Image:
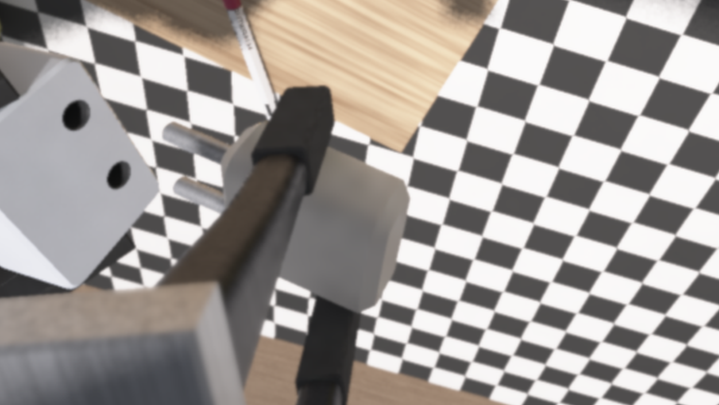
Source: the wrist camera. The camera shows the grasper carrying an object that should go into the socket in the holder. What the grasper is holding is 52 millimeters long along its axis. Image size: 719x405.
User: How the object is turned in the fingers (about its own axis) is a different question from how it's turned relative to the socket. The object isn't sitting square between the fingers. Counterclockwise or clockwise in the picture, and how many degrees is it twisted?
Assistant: Counterclockwise, 18°
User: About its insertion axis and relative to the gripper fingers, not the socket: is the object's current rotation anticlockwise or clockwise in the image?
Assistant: anticlockwise
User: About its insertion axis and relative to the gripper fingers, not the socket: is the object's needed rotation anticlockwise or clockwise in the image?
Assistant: clockwise
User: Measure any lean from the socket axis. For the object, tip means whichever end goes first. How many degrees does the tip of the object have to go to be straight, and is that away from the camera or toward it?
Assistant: 13°, away from the camera
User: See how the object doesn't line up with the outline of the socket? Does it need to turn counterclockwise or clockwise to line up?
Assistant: counterclockwise
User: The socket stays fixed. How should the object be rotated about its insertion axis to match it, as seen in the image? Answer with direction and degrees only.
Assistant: counterclockwise 3 degrees
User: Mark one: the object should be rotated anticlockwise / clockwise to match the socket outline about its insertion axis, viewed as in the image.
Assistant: anticlockwise
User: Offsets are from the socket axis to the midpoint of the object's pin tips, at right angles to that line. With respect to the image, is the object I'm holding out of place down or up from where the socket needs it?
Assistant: up
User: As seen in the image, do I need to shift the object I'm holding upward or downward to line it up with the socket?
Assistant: downward
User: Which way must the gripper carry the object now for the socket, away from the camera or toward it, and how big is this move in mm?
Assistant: Toward the camera, 6.0 mm.
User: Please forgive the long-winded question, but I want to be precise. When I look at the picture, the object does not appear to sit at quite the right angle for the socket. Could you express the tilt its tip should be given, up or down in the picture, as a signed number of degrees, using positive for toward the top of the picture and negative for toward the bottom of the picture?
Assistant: -9°
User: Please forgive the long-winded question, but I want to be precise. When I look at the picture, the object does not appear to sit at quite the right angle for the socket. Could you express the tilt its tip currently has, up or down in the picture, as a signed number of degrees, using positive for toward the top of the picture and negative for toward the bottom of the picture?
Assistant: +9°
